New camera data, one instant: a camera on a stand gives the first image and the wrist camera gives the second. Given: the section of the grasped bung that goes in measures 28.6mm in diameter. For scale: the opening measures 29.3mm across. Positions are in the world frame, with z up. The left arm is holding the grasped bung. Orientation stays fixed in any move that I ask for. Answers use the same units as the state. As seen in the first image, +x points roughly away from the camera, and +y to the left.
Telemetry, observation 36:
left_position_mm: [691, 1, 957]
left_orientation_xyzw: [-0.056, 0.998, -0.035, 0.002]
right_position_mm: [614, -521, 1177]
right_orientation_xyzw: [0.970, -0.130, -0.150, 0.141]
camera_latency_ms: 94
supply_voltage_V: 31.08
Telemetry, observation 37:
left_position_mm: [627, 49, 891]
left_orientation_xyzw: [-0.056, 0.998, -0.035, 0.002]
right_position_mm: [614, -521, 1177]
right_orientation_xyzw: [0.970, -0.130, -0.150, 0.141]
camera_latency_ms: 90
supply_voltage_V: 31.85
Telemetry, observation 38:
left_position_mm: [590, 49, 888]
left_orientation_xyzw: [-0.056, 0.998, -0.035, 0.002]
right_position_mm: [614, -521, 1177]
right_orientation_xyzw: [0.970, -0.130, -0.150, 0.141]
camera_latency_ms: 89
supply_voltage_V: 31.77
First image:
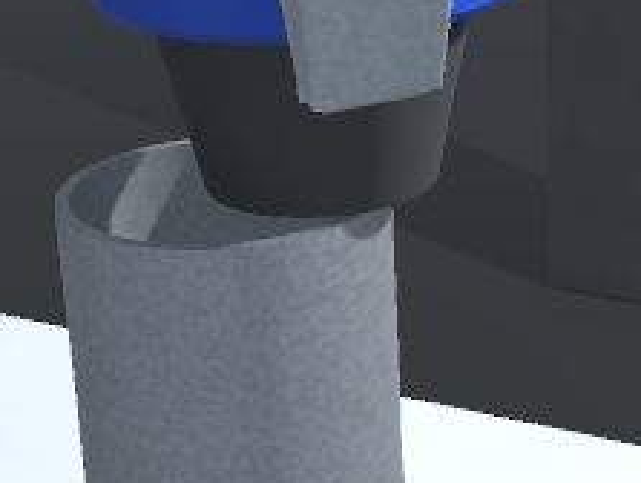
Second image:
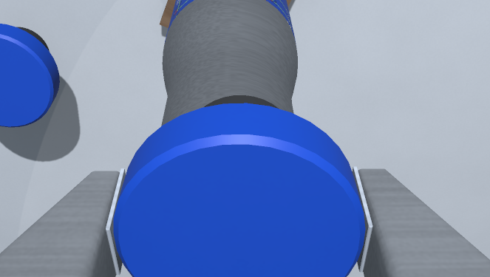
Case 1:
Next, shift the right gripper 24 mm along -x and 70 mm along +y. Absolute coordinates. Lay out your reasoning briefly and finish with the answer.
Now at [614, -521, 1177]
Move by [-24, 70, 0]
x: 614 - 24 = 590
y: -521 + 70 = -451
z: 1177 + 0 = 1177
Answer: [590, -451, 1177]
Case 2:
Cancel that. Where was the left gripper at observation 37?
[627, 49, 891]
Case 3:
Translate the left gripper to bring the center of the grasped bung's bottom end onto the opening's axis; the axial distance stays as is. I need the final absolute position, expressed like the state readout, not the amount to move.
[592, 58, 888]
